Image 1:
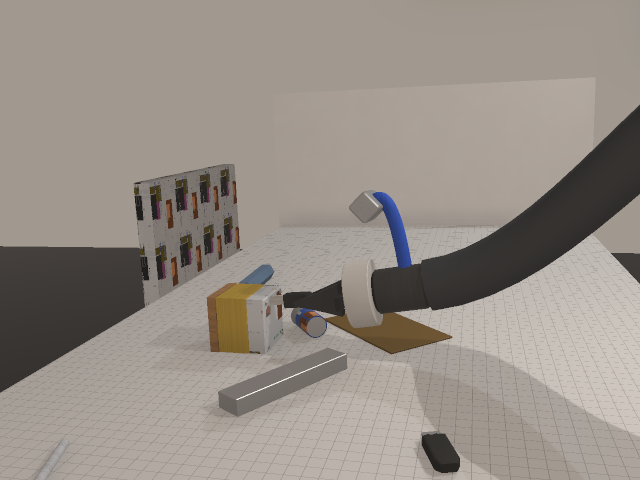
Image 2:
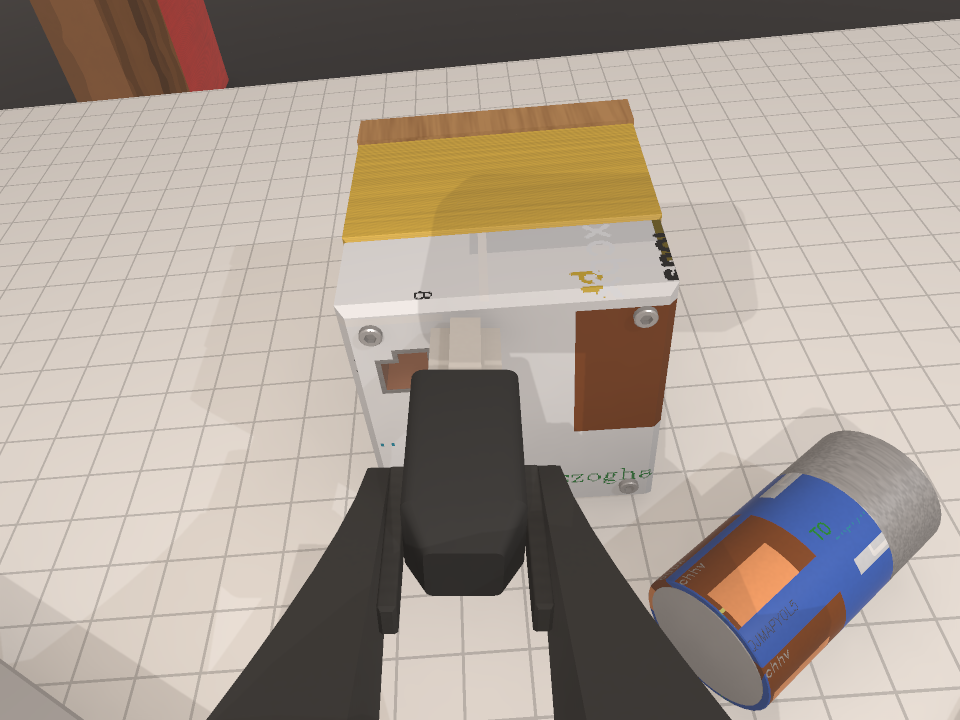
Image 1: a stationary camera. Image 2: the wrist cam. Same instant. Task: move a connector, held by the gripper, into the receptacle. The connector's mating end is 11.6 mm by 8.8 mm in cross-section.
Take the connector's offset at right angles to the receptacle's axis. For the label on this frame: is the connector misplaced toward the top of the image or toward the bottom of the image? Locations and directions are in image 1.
Top

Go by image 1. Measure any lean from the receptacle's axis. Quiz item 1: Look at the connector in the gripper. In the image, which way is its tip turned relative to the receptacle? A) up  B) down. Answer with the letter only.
B

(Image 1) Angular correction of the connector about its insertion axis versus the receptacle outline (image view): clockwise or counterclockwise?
counterclockwise

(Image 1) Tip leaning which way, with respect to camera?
Away from the camera.

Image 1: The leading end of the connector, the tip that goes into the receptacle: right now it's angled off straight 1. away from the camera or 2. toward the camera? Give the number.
1

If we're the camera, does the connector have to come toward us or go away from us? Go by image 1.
toward us
